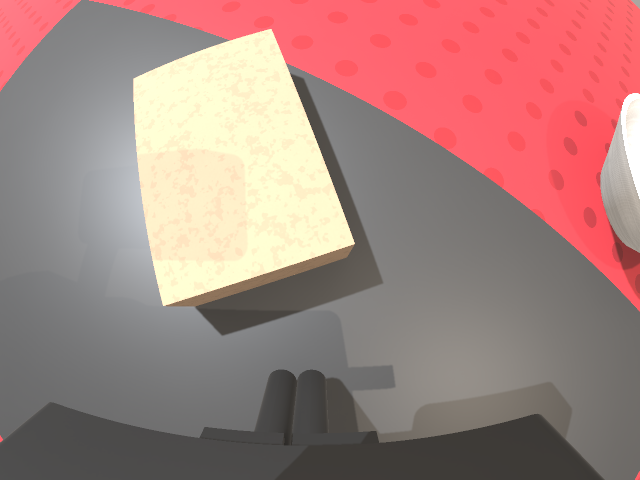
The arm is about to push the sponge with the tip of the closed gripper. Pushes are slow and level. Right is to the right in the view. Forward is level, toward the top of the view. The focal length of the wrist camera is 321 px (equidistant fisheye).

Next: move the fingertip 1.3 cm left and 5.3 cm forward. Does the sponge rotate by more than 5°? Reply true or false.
false

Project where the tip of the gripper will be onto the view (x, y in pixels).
(262, 234)

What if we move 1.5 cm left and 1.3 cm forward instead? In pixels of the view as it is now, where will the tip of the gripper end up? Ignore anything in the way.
(254, 348)

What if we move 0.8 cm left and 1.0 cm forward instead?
(274, 359)

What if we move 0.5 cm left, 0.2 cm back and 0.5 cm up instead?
(280, 397)

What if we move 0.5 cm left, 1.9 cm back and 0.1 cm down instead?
(283, 435)

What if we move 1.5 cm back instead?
(298, 428)
